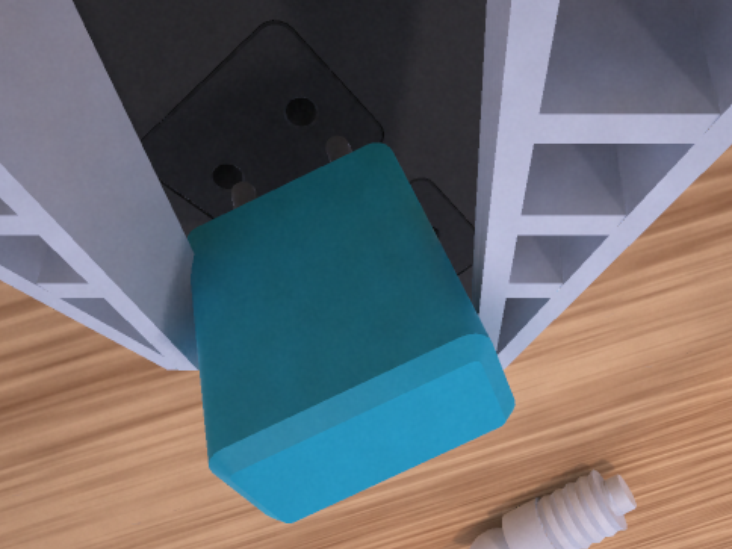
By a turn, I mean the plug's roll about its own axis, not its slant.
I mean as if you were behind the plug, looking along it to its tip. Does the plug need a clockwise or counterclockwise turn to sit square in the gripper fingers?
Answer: Clockwise
